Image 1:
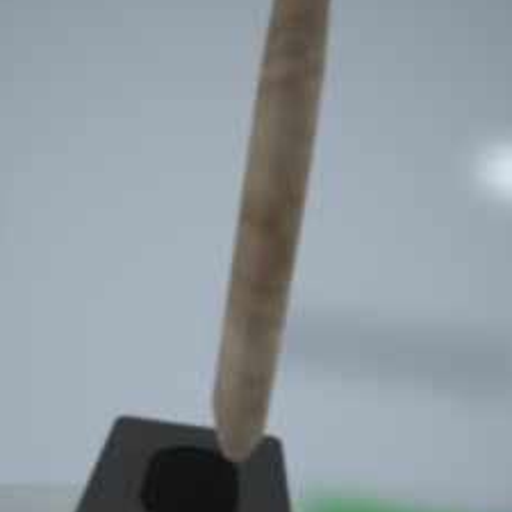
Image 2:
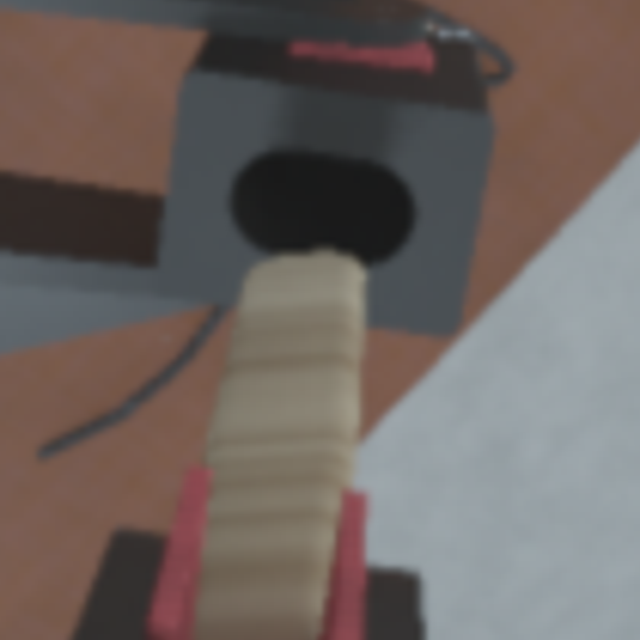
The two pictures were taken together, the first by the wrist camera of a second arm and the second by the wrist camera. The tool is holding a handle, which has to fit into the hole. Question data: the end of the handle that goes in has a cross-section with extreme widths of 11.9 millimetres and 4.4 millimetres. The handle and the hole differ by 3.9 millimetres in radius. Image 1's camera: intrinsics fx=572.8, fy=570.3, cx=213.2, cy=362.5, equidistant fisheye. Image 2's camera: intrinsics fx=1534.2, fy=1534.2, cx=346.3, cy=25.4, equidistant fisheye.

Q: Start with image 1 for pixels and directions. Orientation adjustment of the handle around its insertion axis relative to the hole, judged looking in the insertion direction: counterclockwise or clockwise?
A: clockwise

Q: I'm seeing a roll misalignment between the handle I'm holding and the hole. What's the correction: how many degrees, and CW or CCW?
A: 14° CW

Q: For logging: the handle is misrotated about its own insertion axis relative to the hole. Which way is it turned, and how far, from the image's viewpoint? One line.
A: counterclockwise 14 degrees

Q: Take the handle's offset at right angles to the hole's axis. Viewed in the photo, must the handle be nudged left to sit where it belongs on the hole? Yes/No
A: Yes

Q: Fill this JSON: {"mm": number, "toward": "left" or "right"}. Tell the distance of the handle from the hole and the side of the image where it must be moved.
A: {"mm": 4.2, "toward": "left"}

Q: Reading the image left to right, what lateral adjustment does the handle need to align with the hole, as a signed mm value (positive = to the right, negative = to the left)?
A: -4.2 mm
